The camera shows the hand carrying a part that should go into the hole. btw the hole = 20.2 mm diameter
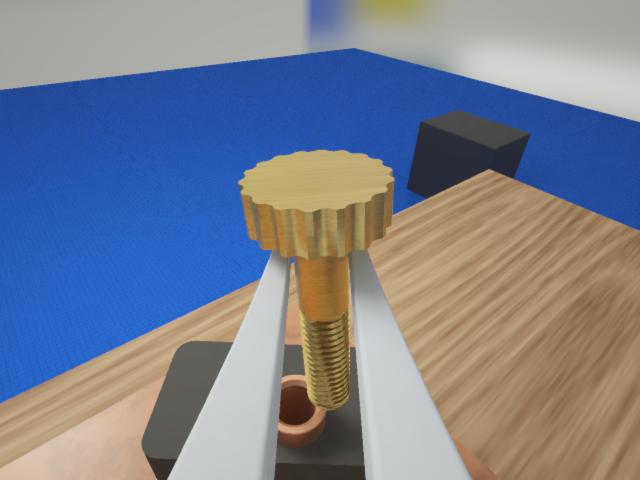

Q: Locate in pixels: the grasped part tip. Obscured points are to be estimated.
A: (328, 392)

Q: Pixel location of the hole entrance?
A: (295, 402)

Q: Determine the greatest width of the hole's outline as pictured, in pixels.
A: 43 px

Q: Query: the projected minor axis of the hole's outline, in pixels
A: 40 px

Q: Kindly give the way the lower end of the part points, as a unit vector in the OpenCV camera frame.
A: [0.05, 0.85, 0.53]

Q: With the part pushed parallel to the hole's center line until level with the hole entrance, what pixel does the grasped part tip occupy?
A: (327, 402)

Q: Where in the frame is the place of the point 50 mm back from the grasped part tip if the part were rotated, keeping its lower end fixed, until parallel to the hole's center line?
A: (336, 317)

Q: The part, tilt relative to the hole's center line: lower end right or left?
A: Right

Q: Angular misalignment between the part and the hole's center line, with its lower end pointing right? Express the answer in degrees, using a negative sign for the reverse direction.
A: +6

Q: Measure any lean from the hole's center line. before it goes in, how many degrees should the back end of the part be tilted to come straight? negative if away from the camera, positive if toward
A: +4°

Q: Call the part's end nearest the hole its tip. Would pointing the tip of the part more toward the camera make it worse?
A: Yes

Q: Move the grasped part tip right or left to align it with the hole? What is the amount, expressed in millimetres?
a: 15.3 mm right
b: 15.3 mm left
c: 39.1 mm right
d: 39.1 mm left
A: b

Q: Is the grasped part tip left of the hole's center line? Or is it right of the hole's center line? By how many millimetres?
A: Right, 15.3 mm

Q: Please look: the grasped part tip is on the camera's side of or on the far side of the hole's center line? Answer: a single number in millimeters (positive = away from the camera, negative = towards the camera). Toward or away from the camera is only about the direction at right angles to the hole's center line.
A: +0.6

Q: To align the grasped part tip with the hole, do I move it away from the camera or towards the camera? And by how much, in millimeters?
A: Towards, 0.6 mm
